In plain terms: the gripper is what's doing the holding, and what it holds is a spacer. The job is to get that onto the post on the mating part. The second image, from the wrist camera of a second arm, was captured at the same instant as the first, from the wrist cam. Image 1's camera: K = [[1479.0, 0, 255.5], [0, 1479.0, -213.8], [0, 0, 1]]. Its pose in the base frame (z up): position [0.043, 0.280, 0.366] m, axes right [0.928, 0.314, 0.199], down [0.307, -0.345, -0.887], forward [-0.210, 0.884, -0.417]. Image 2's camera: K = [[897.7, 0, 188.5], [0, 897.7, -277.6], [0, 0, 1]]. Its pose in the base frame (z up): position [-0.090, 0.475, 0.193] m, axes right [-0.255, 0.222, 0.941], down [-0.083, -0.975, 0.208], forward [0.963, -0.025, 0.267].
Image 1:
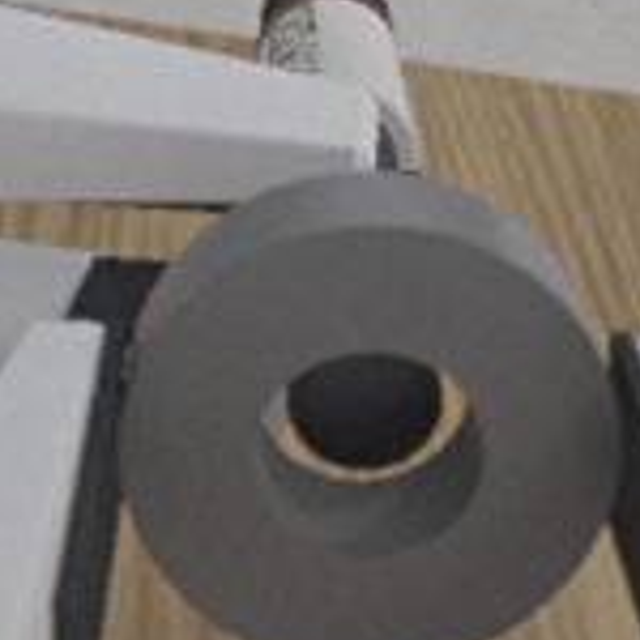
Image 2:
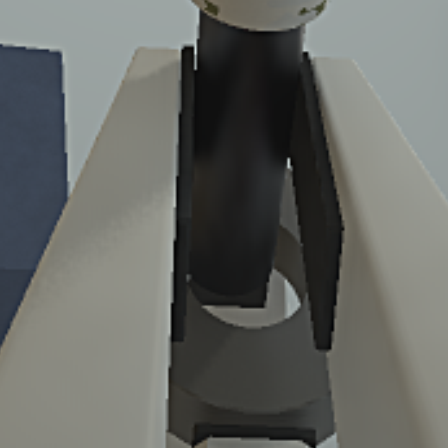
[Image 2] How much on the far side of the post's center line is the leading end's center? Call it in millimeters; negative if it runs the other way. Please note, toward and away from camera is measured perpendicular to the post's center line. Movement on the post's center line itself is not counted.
-0.1

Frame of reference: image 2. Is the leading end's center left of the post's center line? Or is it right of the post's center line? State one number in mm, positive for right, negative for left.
3.4

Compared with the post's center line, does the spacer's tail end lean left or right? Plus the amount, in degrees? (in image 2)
0 degrees
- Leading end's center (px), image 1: (361,384)
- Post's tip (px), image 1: (365,402)
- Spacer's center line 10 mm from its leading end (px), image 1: (369,452)
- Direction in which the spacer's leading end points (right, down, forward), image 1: [0.00, -0.20, 0.98]
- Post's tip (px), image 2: (227,251)
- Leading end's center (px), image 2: (246,265)
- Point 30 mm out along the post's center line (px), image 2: (213,380)
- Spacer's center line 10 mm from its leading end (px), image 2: (241,309)
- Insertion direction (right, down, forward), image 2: [0.07, -0.94, -0.34]
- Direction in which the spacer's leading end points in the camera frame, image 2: [0.06, -0.94, -0.34]
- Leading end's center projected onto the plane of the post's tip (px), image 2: (247,255)
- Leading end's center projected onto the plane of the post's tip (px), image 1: (360,371)
